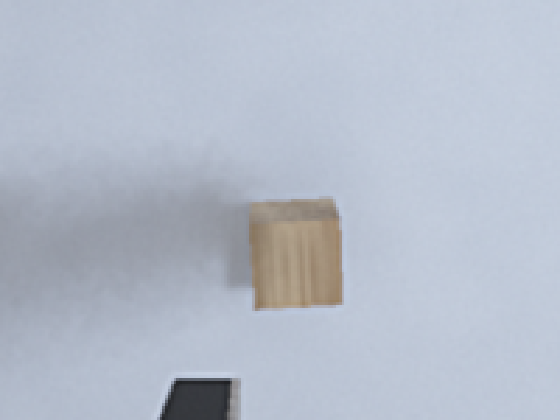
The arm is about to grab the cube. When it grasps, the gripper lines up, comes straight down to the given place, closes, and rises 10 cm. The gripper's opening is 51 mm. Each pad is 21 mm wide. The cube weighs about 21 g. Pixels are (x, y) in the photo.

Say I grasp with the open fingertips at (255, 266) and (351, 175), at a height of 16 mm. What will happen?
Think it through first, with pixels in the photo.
Way in: a finger hits the cube at (273, 302).
Answer: A finger hits the cube on the way in.
